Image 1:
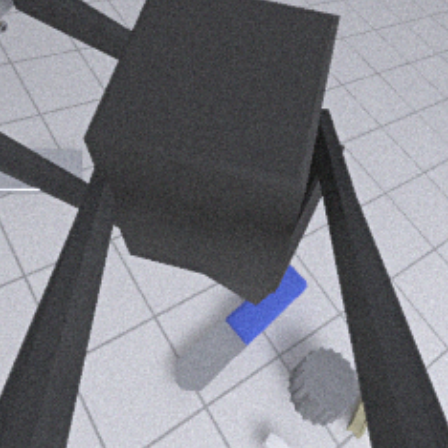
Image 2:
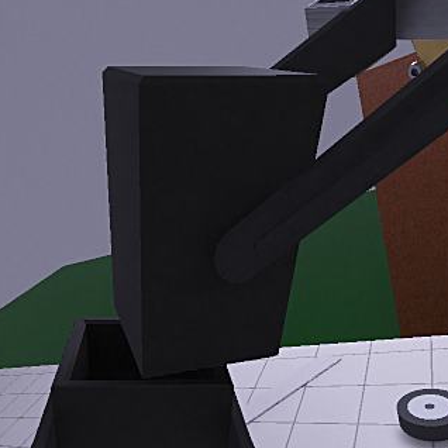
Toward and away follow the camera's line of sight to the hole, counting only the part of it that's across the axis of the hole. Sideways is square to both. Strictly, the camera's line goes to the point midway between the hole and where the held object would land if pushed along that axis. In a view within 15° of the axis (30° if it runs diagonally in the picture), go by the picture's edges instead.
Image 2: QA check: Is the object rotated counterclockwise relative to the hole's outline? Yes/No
Yes

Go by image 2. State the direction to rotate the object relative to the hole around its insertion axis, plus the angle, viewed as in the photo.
clockwise, 13.8°

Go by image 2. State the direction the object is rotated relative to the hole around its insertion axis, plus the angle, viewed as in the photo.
counterclockwise, 13.8°

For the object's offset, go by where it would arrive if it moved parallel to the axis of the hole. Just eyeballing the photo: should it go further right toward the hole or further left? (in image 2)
It should go further left.

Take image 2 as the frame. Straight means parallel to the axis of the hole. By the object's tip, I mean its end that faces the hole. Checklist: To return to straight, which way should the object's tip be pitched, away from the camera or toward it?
The tip should be pitched 8.8° toward the camera.

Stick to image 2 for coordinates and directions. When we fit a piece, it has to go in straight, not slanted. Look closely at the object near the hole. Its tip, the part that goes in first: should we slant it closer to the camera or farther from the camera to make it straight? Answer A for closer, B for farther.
A

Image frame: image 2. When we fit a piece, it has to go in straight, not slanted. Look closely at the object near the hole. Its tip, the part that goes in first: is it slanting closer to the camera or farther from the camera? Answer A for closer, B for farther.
B

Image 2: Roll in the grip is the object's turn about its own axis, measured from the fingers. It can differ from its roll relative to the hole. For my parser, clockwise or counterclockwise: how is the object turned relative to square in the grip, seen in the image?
clockwise

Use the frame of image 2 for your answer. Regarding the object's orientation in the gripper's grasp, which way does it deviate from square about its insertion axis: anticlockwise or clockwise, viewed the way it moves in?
Clockwise

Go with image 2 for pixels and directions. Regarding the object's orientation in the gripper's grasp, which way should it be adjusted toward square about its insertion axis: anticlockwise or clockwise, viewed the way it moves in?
Anticlockwise
